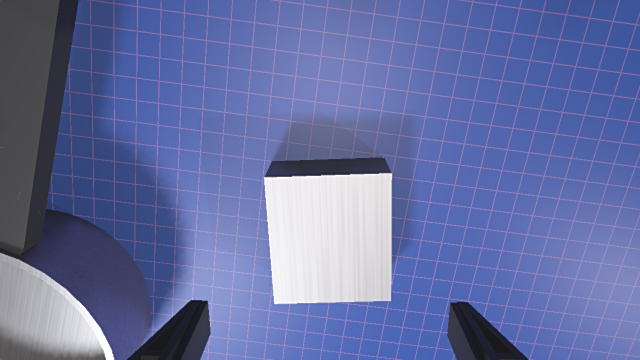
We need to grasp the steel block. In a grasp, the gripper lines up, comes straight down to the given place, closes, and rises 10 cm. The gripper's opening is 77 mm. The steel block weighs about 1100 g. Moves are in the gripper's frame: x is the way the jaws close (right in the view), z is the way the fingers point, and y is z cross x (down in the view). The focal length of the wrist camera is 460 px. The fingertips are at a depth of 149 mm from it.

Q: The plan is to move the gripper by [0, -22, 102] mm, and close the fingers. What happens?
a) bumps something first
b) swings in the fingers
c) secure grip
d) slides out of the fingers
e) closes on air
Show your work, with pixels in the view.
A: Open fingertips: [255, 166] and [403, 166]
Their height above the table: 19 mm
Way in: clear.
The fingers overlap it by 13 mm from their tips.
Width at the pads: 63 mm
Once gripped, the pads press on it head-on.
Weight: about 1100 g
Center of mass: [330, 229], 35 mm horizontally from the middle of where it's gripped
That's more twist than the pads can resist.
Answer: b

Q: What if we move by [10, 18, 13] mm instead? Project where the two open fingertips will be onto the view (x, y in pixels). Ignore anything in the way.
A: [248, 339] and [461, 341]
